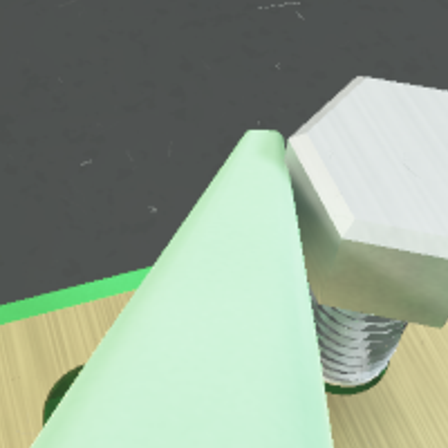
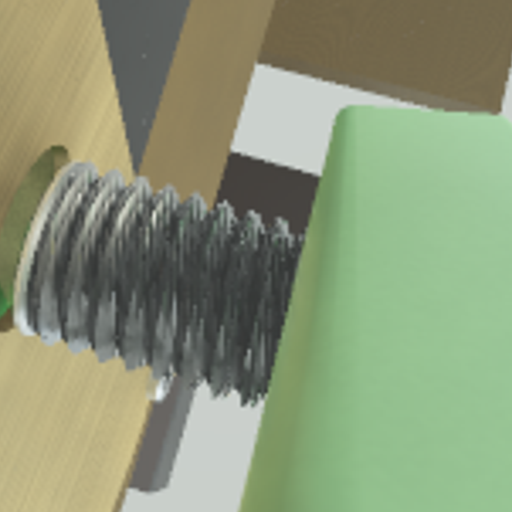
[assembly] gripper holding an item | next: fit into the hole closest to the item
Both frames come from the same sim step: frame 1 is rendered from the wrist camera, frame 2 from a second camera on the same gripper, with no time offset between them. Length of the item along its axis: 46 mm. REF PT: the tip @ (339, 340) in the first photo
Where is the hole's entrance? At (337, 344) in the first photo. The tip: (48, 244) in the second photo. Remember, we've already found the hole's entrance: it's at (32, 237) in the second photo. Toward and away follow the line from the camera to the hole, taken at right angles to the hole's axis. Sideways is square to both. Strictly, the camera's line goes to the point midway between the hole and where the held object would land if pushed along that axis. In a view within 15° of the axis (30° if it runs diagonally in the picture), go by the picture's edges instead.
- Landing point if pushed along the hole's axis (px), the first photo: (337, 345)
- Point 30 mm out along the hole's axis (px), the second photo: (362, 339)
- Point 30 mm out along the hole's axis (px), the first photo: (381, 237)
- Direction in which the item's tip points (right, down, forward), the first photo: [-0.04, 0.64, 0.77]
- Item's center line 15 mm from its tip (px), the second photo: (209, 294)
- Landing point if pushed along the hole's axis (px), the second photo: (31, 239)

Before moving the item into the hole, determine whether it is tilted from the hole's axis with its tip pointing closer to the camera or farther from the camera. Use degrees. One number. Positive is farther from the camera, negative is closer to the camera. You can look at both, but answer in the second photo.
-0.1

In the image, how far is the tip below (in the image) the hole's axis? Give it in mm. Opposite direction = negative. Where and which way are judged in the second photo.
+0.2

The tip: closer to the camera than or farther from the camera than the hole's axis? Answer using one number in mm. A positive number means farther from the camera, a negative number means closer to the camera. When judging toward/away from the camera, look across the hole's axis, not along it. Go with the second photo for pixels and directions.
-0.2
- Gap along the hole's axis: 1.7 mm
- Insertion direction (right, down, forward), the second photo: [-0.95, -0.22, 0.23]
